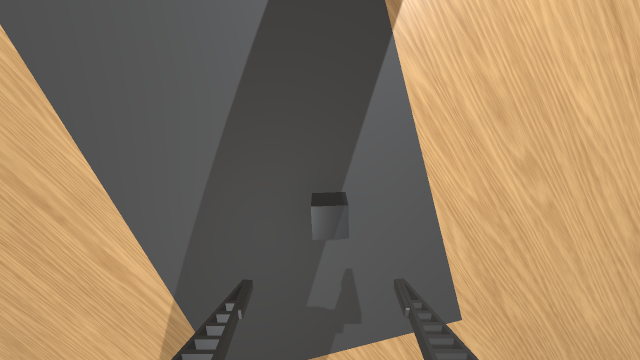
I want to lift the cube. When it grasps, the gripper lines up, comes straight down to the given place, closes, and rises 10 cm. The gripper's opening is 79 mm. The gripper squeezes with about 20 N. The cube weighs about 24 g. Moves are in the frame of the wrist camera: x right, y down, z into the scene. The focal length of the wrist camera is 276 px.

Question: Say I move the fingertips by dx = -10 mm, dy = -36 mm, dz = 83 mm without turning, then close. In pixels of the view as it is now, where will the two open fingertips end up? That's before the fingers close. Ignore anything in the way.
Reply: (264, 206) and (355, 205)

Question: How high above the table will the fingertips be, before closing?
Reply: 11 mm

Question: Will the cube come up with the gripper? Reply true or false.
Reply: true
